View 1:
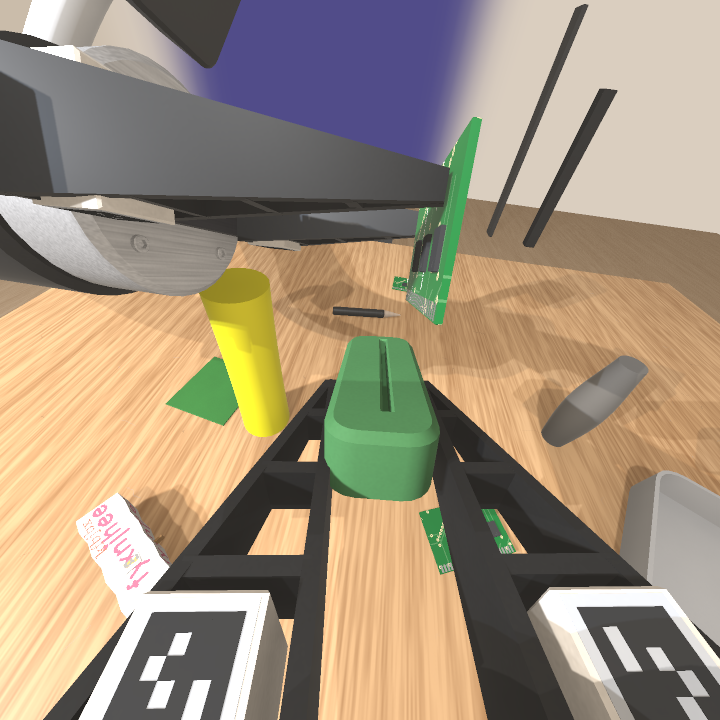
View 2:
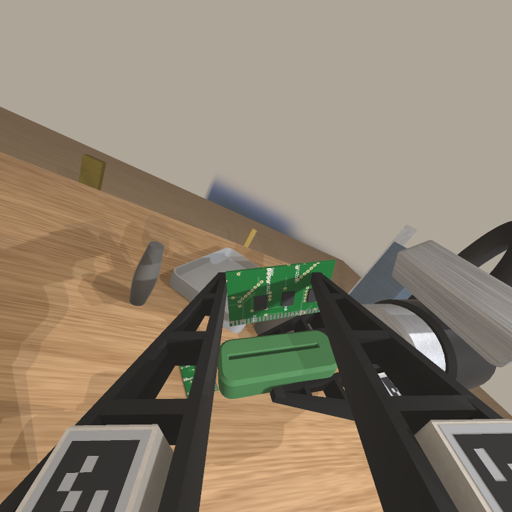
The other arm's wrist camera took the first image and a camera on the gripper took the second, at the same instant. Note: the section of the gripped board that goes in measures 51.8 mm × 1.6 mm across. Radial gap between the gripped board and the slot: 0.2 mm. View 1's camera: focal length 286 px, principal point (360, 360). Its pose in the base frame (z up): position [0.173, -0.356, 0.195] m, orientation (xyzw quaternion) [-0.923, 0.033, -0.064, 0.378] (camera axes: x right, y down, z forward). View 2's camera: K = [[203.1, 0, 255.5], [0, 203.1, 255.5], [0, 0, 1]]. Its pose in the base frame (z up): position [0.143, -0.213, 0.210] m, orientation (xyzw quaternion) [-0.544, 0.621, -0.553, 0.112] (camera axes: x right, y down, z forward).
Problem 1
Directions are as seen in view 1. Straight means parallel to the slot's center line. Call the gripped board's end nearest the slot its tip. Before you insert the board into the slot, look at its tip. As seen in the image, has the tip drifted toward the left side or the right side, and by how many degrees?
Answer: The left side, 3 degrees

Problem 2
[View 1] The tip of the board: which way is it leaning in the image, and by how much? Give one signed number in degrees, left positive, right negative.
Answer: 3°

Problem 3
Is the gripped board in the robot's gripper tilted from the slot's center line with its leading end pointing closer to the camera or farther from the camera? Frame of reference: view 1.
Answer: closer

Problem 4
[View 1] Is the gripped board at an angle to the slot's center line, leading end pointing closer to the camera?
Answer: yes

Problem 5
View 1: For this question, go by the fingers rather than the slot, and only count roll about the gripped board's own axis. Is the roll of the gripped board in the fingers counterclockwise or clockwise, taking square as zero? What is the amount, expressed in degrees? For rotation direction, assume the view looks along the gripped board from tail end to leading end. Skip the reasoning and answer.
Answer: 11 degrees counterclockwise
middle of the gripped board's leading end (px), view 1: (418, 308)
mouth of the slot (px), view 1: (384, 365)
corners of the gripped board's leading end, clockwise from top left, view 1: (405, 300), (410, 300), (441, 325), (433, 324)
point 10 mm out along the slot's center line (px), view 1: (387, 334)
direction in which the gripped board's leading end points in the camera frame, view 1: [-0.11, 0.95, 0.30]
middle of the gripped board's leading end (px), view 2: (277, 317)
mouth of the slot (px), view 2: (275, 350)
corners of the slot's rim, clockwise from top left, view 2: (228, 355), (317, 343), (318, 346), (229, 359)
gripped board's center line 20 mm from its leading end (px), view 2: (280, 289)
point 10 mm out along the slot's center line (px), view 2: (278, 340)
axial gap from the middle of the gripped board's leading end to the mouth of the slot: 18.0 mm
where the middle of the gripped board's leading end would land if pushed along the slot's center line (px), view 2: (272, 337)
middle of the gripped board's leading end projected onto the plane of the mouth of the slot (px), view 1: (411, 367)
